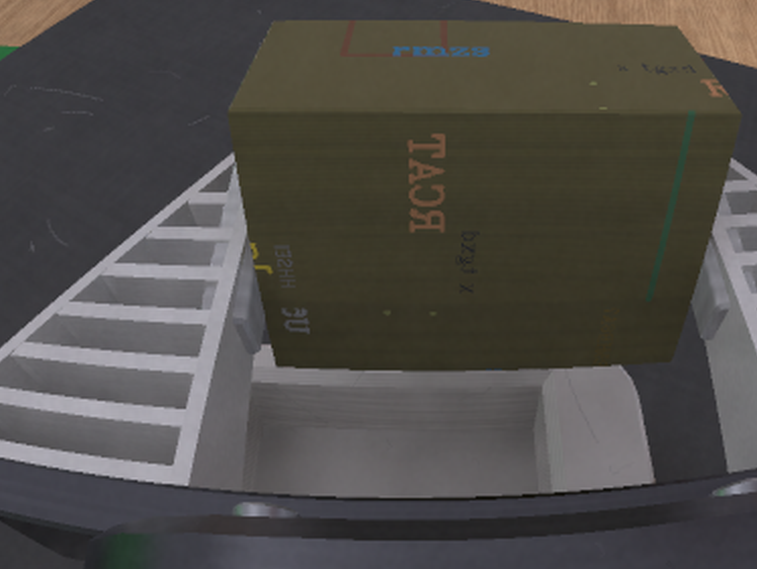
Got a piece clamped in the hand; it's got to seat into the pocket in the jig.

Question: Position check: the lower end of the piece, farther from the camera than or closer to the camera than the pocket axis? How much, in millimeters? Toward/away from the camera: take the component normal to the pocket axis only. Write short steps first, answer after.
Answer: Leading end at (473, 310), pocket at (388, 440)
Gap along the axis ≈ 26.6 mm
Pushed straight in, it lands at (469, 405)
Its miss has a component of 32.2 px farther from the camera
Scale that way ≈ 5.22 px/mm
Offset = 32.2 / 5.22 = 6.2 mm
So: 6.2 mm farther
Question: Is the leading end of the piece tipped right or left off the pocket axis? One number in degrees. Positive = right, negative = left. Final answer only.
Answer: -1
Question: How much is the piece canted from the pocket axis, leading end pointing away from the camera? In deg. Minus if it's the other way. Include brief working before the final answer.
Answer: Leading end at (473, 310)
30 mm back along its center line: (482, 122)
If it were straight, that would be at (479, 141)
The difference has a component of 19.9 px farther from the camera
At about 5.56 px/mm, that's 19.9 / 5.56 = 3.6 mm
Its back end leans asin(3.6 / 30) = 7° that way, so its leading end points closer to the camera
So: -7
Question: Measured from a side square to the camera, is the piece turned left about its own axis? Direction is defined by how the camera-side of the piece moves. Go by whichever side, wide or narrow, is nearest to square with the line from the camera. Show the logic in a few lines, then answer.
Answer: Across its leading end, its midline runs from (289, 307) to (652, 304)
Square to the camera, that would run from (291, 297) to (654, 314)
So it's rolled about 5° right
So: no
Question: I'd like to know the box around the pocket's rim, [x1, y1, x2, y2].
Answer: [220, 375, 555, 503]
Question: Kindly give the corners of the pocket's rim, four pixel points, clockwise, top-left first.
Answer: (243, 375), (543, 379), (555, 503), (220, 495)
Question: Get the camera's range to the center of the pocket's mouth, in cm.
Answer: 11.9 cm
